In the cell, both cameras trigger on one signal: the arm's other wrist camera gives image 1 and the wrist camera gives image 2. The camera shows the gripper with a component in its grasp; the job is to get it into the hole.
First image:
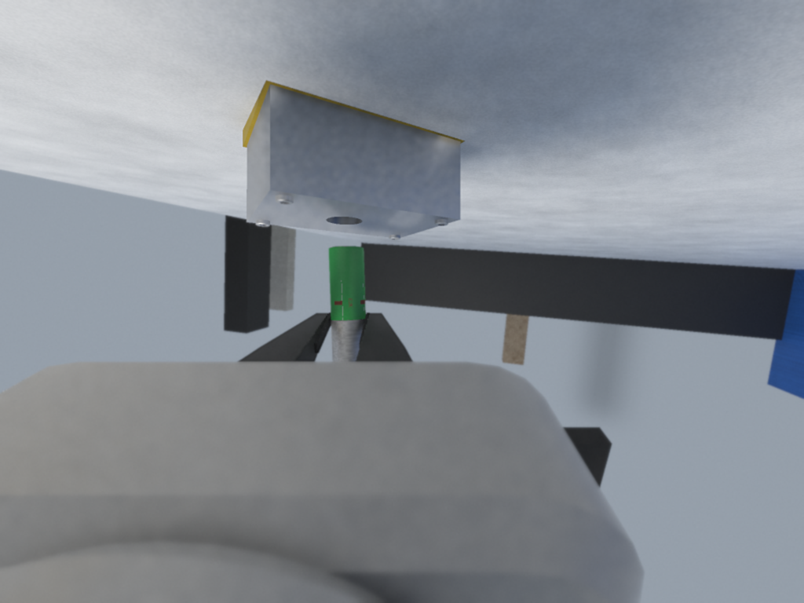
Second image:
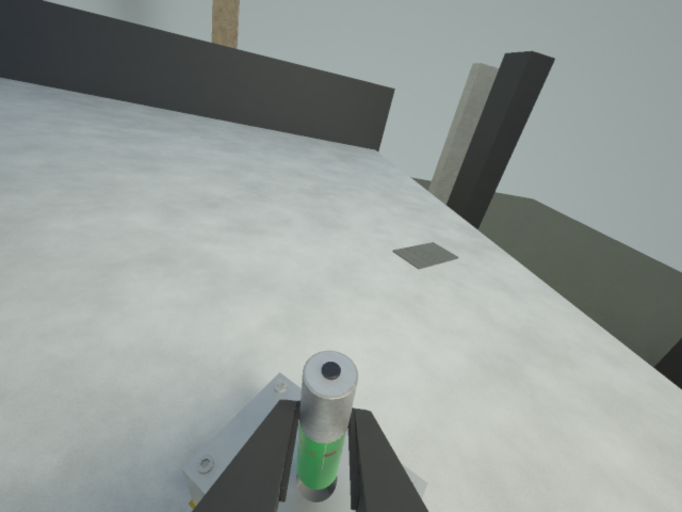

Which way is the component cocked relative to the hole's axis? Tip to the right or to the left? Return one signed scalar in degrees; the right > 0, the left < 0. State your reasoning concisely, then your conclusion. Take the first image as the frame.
Tip at (346, 247)
30 mm back along its center line: (348, 320)
If it were straight, that would be at (346, 320)
The difference has a component of 2.5 px to the right
At about 2.46 px/mm, that's 2.5 / 2.46 = 1.0 mm
Its tail end leans asin(1.0 / 30) = 2° that way, so its tip points to the left
So: -2
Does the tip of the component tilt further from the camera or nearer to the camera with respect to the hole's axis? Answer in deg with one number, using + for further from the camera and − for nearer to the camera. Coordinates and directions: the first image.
-1
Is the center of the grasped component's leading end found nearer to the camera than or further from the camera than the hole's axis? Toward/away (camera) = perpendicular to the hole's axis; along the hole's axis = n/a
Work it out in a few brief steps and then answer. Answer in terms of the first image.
The first image: tip at (346, 247), hole at (344, 220)
The second image: tip at (317, 465), hole at (316, 477)
Let g be the gap along the axis, d the offset away from the first image's camera, and s the offset to the right in the first image
s ≈ 0.7 mm
In the first image it looks 10.8 mm out along the axis: 0.98 g + 0.22 d = 10.8
In the second image it looks 3.3 mm out along the axis: 0.35 g + 0.94 d + 0.01 s = 3.3
Solving: g = 11.2 mm, d = -0.7 mm
So: Nearer
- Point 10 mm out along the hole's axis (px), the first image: (344, 245)
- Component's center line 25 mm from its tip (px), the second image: (323, 425)
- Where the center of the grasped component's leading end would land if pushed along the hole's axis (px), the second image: (314, 479)
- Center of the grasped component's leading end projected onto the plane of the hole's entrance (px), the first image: (346, 220)
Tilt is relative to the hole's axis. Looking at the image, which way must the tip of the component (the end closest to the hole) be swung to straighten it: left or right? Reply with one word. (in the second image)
left
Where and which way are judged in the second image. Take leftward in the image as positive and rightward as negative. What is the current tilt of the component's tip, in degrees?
-2°
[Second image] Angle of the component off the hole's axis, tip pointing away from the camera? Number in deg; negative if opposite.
-1
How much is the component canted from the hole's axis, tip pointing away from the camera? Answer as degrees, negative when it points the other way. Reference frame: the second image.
-1
